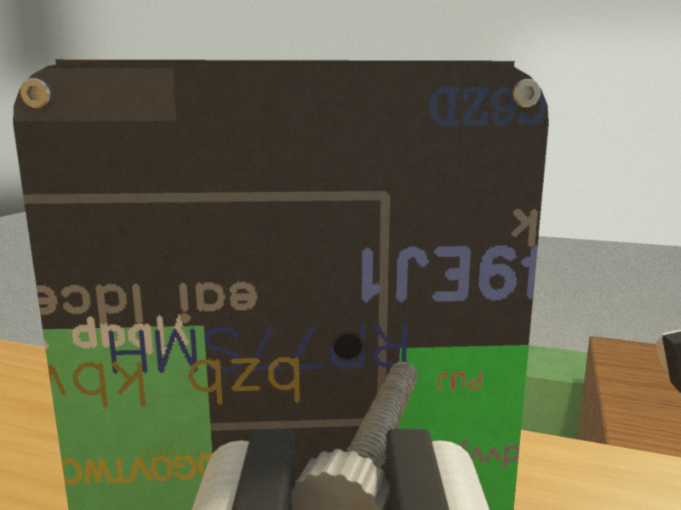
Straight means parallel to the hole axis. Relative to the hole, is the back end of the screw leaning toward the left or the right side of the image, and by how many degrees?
Toward the left side, 20 degrees

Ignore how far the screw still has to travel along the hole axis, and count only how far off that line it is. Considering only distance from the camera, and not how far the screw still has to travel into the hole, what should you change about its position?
Move it closer to the camera

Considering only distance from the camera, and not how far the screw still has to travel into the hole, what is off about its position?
It is too far from the camera

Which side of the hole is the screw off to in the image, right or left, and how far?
Right, 10 mm

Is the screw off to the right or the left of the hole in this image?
The right

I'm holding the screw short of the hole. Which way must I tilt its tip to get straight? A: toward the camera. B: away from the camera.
A
